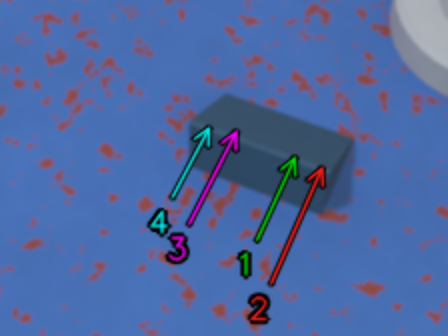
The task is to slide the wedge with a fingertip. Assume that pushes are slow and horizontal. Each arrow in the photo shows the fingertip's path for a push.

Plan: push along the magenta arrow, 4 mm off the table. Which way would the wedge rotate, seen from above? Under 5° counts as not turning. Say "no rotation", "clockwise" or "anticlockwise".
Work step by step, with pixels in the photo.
The push goes from (189, 224) to (235, 132).
In the photo, it goes mostly up.
The center of mass is at (268, 149). Projected to the push's height, it's at (267, 158).
The push's line passes left of the center of mass.
Pushing up, left of the center of mass, turns it clockwise.
Answer: clockwise
